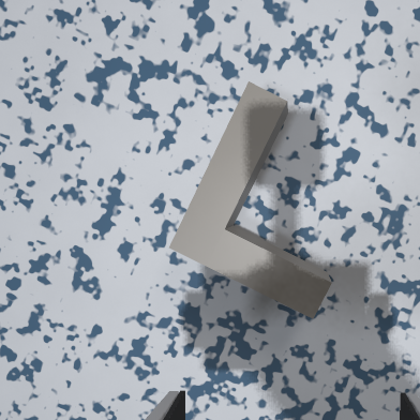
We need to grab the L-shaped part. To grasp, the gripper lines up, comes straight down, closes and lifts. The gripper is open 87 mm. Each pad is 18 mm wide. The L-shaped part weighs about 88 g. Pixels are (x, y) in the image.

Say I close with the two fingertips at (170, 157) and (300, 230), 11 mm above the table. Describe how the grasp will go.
It's held firmly, and lifts cleanly.
